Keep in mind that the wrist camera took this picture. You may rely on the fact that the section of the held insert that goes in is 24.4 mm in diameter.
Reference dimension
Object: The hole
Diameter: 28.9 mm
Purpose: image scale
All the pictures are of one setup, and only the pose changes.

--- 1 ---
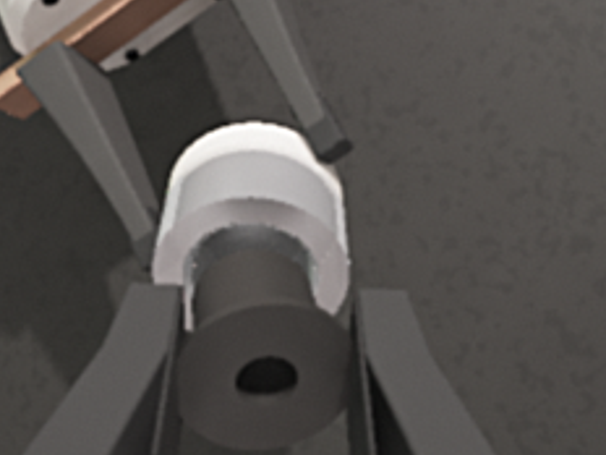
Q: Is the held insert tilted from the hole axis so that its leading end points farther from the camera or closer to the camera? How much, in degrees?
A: 6° farther
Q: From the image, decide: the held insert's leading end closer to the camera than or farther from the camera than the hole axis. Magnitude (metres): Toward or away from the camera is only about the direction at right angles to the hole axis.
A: 0.013 m closer

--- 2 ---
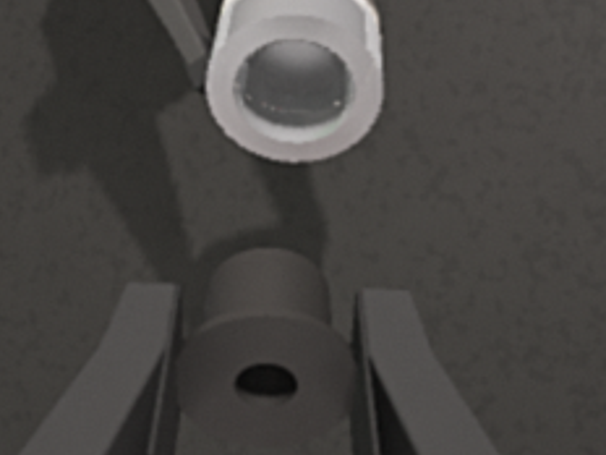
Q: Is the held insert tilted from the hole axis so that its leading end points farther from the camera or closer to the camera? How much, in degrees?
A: 7° farther
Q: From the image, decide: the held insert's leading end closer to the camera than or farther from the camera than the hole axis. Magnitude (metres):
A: 0.003 m farther

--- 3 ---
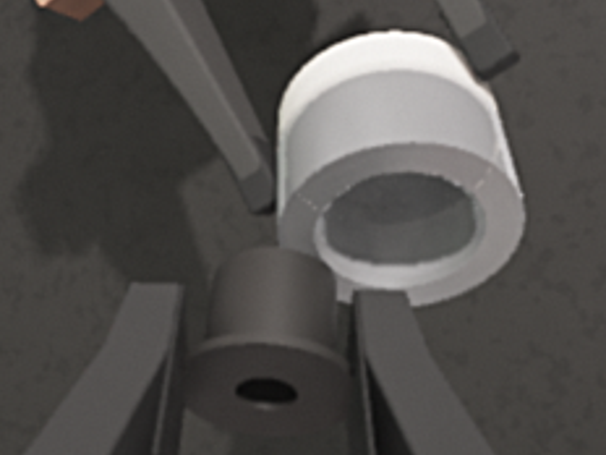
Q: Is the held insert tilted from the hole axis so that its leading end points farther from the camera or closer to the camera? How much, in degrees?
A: 2° closer
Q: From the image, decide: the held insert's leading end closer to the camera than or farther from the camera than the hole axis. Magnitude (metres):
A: 0.012 m farther

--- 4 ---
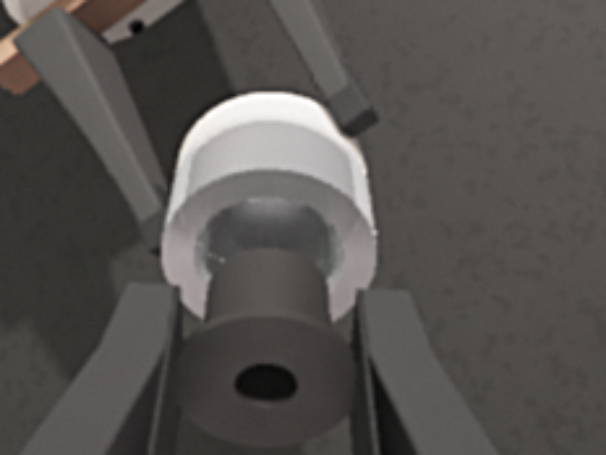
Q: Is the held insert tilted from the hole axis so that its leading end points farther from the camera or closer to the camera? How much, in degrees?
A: 0°
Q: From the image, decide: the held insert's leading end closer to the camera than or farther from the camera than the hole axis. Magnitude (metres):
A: 0.000 m

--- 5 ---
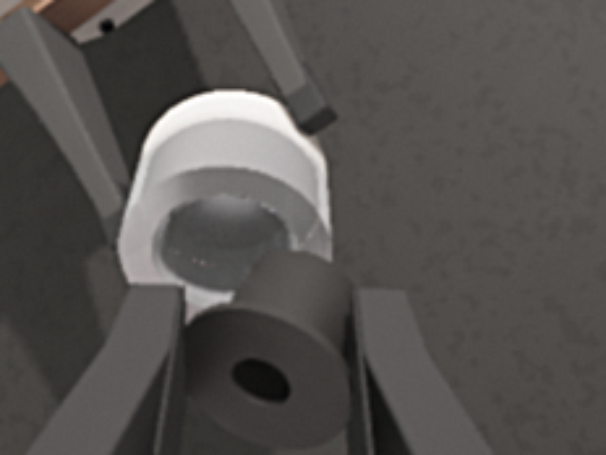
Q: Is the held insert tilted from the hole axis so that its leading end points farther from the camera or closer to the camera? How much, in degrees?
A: 0°
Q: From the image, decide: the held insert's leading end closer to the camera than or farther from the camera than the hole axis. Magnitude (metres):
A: 0.001 m closer
